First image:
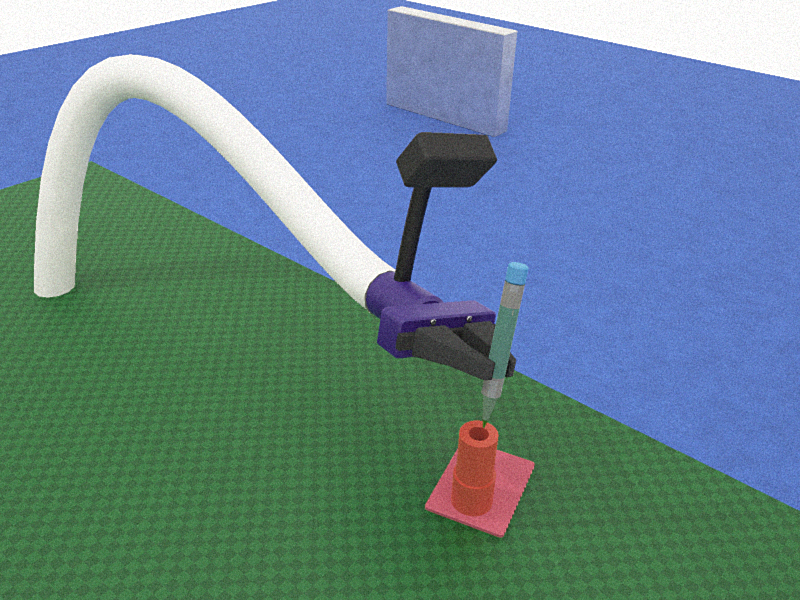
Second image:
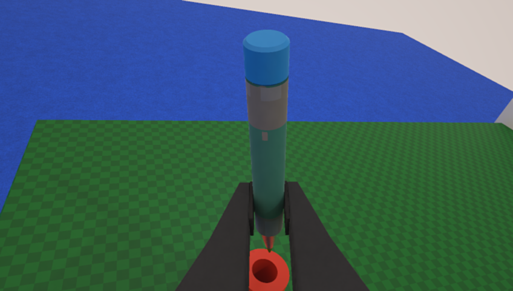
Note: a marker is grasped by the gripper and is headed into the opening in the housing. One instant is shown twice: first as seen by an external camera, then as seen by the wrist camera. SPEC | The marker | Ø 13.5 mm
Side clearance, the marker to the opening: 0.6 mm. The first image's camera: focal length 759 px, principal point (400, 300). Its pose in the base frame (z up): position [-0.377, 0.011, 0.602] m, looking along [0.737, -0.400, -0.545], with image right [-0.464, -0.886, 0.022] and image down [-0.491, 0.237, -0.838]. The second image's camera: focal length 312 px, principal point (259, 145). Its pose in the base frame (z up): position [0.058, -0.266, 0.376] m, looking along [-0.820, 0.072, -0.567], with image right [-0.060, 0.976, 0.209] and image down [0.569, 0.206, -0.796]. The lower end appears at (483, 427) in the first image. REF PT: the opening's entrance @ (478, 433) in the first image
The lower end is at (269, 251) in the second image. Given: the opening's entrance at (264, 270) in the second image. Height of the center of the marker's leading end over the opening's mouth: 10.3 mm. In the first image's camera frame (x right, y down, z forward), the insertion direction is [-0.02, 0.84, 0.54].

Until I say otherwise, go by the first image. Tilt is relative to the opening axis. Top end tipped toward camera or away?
away
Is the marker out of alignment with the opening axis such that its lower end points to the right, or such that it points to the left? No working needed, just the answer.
left
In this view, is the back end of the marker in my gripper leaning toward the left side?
No
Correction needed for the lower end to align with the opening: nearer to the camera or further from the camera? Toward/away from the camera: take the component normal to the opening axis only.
further
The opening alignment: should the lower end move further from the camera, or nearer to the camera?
further
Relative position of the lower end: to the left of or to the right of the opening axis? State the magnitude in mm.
right, 3 mm
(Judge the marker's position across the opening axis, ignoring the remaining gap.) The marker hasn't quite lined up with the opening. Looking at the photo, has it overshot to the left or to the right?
It has overshot to the right.
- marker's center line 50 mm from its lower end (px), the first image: (497, 363)
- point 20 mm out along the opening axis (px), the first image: (481, 412)
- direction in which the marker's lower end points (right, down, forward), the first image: [-0.15, 0.93, 0.32]
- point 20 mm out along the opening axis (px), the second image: (273, 248)
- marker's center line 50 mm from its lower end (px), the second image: (268, 195)
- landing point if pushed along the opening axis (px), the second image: (265, 262)
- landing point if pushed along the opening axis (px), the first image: (482, 438)
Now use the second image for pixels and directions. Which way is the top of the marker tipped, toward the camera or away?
toward
